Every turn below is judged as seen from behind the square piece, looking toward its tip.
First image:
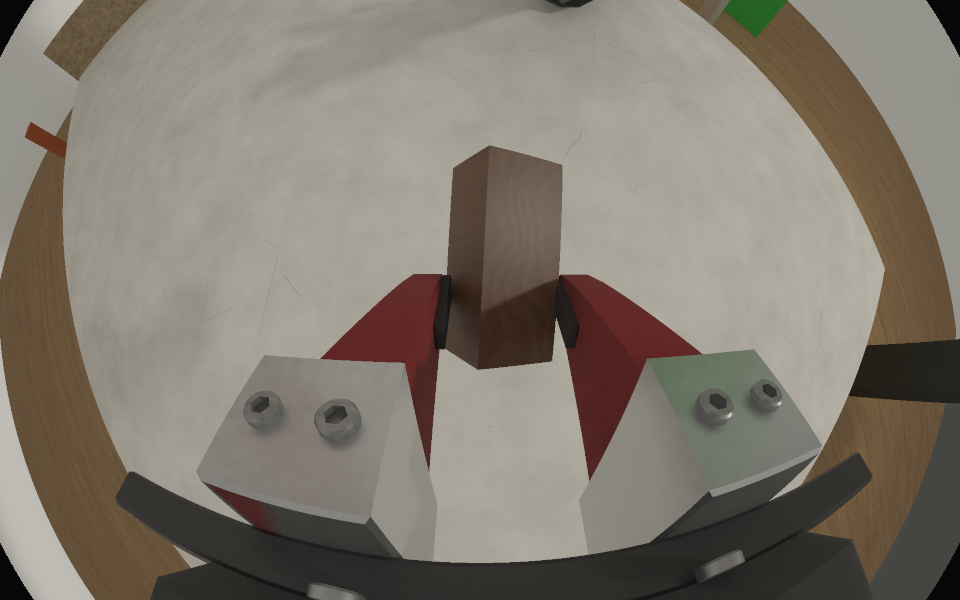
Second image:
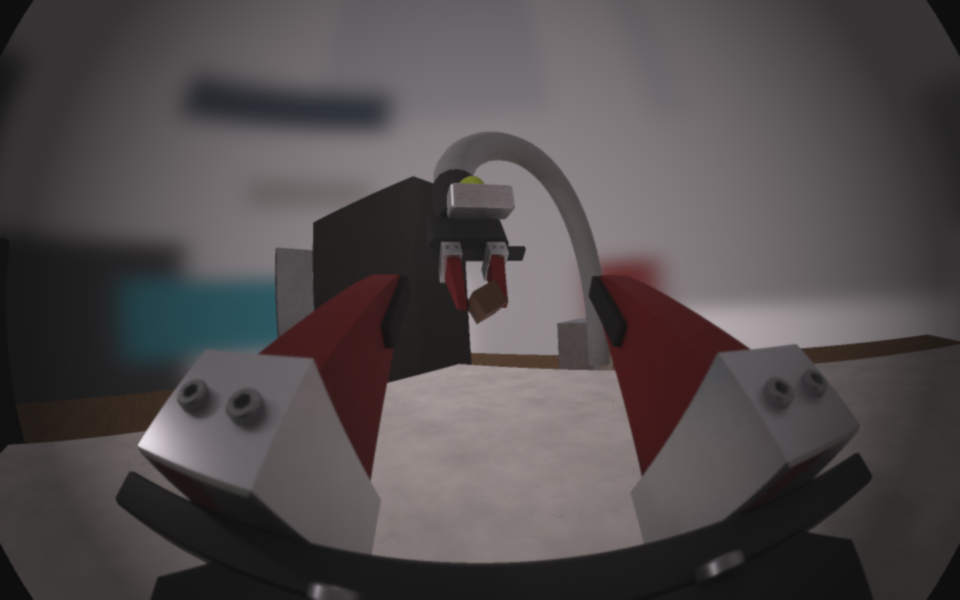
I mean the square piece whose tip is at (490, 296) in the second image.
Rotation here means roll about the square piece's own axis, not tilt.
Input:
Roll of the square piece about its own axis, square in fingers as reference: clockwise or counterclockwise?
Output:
clockwise
